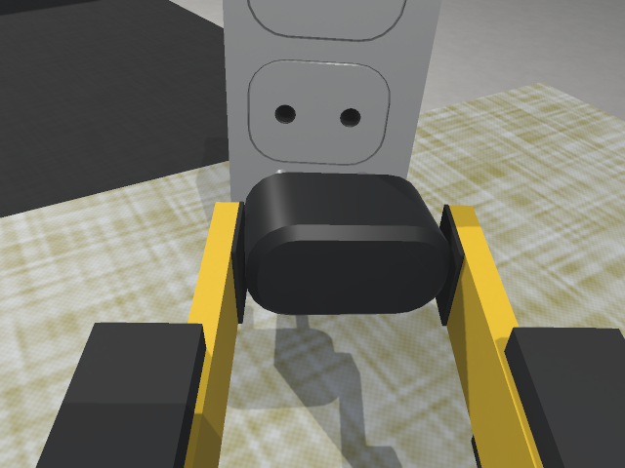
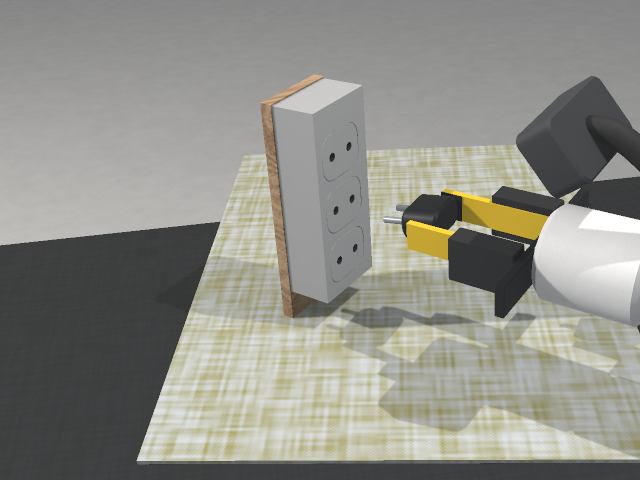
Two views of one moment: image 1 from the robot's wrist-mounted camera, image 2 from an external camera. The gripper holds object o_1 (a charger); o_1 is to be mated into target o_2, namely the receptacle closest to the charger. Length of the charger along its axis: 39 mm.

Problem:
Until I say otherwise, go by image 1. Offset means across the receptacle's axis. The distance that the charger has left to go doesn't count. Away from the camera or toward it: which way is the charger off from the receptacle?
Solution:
toward
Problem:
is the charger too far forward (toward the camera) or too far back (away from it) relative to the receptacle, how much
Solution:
too far forward, 2 mm
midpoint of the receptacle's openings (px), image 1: [317, 116]
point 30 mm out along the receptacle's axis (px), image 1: [318, 171]
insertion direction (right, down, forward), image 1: [0.00, -0.63, 0.78]
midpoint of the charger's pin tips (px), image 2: [390, 213]
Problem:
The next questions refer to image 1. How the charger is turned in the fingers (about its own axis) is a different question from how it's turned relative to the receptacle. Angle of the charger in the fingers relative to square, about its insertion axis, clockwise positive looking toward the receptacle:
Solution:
+4°
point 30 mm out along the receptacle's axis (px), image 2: [382, 214]
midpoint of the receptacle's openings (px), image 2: [344, 204]
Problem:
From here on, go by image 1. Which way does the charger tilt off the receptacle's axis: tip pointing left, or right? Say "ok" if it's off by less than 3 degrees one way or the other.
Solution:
left
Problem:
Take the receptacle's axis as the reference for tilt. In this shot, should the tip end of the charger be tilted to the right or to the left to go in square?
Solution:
It should be tilted to the right.
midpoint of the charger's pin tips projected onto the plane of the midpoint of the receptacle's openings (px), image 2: [344, 201]
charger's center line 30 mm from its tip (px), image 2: [433, 217]
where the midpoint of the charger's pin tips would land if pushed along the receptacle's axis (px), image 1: [320, 109]
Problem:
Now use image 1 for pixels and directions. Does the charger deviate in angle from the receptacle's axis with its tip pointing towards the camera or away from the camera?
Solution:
away
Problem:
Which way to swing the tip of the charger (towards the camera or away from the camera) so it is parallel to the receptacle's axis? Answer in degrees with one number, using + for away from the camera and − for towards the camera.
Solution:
-5
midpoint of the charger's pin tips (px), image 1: [322, 177]
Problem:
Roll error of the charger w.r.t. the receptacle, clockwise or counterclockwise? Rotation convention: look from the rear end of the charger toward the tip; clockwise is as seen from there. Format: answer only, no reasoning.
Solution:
clockwise
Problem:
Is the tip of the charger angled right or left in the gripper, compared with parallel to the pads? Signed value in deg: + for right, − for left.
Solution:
-7
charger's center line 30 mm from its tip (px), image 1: [343, 249]
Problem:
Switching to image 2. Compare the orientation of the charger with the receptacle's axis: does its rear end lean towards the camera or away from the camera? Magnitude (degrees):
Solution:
away, 3 degrees
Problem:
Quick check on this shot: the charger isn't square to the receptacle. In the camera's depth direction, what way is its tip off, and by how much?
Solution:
Toward the camera, 3°
